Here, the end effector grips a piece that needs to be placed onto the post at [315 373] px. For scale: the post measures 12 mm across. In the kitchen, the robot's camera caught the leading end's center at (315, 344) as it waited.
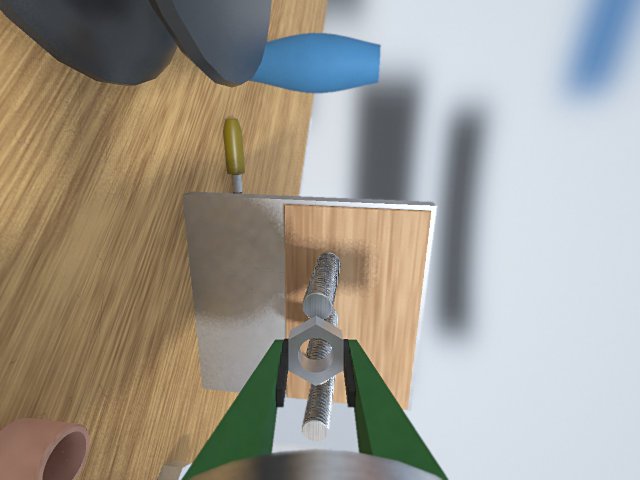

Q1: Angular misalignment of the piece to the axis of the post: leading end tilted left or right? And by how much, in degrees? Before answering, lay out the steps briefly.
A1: Leading end at (315, 344)
10 mm back along its center line: (315, 355)
If it were straight, that would be at (312, 360)
The difference has a component of 2.5 px right
At about 2.86 px/mm, that's 2.5 / 2.86 = 0.9 mm
Its tail end leans asin(0.9 / 10) = 5° that way, so its leading end points left
Answer: Left, 5°
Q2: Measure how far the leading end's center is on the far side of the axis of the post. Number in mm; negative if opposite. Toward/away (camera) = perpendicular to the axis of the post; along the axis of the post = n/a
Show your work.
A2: Leading end at (315, 344), post at (315, 373)
Gap along the axis ≈ 3.5 mm
Pushed straight on, it lands at (317, 338)
Its miss has a component of 34.1 px closer to the camera
Scale that way ≈ 2.13 px/mm
Offset = 34.1 / 2.13 = 16.0 mm
Answer: -16.0
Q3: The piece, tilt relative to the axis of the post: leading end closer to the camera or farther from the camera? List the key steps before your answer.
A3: If it were straight, the piece would be seen about 35° from end-on
It's seen about 22° from end-on
Its tail end leans 35 - 22 = 13° closer to the camera, so its leading end points farther from the camera
Answer: Farther
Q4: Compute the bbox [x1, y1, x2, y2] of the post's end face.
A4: [301, 361, 330, 385]
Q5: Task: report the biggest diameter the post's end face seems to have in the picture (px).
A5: 29 px
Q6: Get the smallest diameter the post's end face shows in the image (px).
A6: 23 px
